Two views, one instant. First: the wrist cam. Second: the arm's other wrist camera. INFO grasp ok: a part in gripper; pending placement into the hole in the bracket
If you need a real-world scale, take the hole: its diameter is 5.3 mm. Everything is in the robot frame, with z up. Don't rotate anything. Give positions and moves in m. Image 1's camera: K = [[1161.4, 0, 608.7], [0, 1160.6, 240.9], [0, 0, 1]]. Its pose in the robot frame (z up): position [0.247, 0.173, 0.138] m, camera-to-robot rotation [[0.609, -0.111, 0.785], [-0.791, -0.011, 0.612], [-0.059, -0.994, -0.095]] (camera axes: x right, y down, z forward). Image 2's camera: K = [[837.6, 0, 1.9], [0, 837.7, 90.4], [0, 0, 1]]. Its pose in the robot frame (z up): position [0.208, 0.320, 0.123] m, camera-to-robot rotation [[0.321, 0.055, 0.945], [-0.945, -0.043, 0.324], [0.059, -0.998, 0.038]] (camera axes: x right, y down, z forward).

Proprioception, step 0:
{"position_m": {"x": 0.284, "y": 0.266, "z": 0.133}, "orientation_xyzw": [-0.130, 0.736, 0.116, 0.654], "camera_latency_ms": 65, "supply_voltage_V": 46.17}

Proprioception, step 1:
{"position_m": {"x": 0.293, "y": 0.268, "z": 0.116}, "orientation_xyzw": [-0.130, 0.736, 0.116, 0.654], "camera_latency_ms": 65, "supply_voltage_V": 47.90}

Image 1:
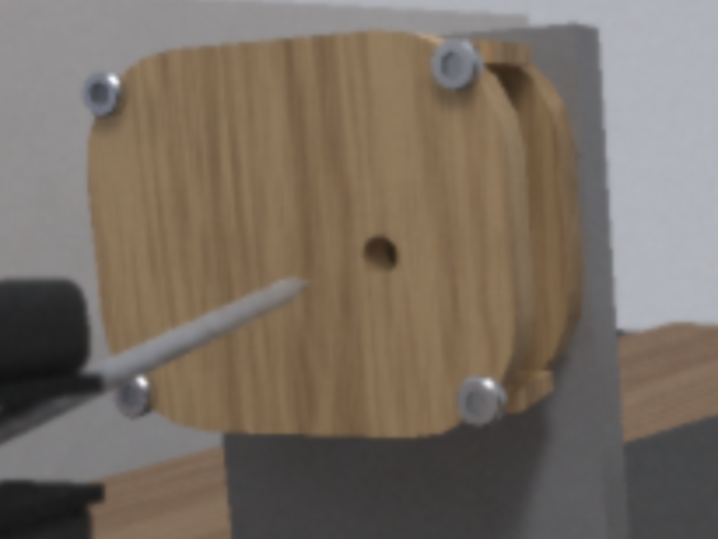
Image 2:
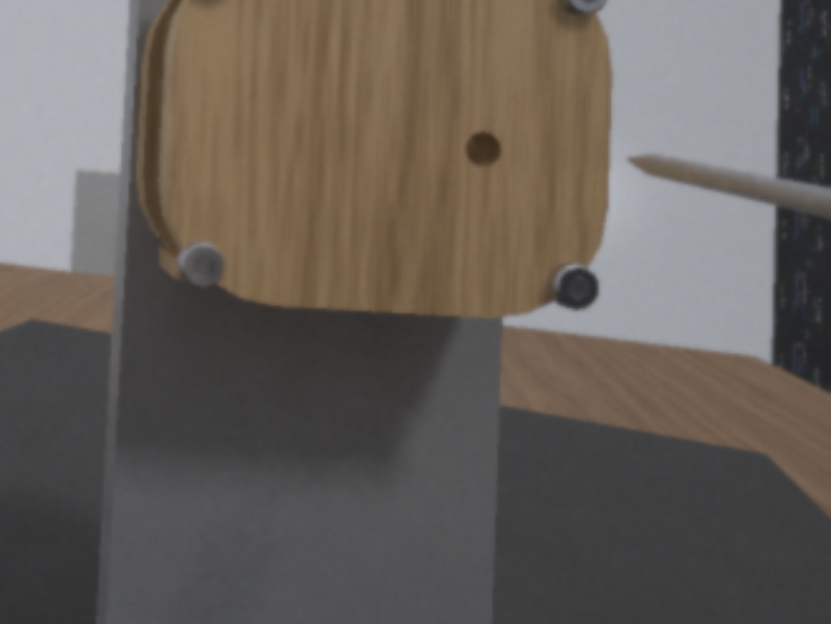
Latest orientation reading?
[-0.130, 0.736, 0.116, 0.654]

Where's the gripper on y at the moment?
0.268

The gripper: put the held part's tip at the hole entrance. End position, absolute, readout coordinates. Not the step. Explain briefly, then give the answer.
Now at {"x": 0.293, "y": 0.268, "z": 0.116}
Move by {"x": 0.021, "y": 0.011, "z": 0.000}
x: 0.293 + 0.021 = 0.314
y: 0.268 + 0.011 = 0.279
z: 0.116 + 0.000 = 0.116
Answer: {"x": 0.314, "y": 0.279, "z": 0.116}
